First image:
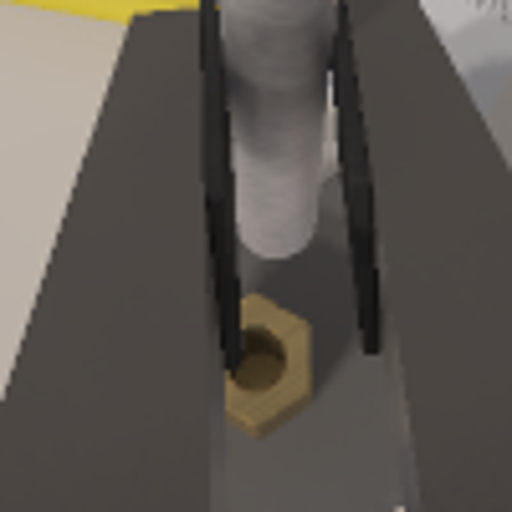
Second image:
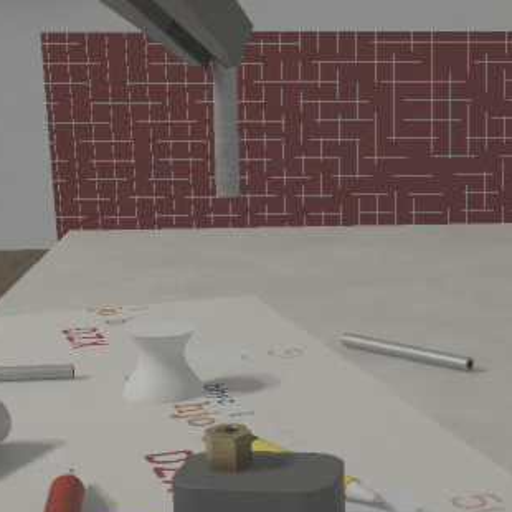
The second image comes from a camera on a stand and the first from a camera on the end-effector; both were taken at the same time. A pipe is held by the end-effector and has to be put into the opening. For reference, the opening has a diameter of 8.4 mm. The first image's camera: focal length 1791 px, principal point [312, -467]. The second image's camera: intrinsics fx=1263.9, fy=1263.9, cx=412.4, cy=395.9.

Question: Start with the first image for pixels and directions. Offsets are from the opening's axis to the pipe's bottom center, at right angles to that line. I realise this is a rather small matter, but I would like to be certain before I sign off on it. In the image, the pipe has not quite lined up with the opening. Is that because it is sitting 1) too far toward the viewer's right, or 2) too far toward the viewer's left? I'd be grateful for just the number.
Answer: 1

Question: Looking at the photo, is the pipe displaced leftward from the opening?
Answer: No

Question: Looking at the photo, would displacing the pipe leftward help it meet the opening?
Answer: Yes

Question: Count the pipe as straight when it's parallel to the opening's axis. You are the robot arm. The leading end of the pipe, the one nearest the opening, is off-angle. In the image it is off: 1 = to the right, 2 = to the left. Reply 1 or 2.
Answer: 2

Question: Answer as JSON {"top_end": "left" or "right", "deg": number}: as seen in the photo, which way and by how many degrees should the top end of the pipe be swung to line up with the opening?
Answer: {"top_end": "left", "deg": 2}

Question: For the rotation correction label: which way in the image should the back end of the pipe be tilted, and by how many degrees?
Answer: Left, 2°
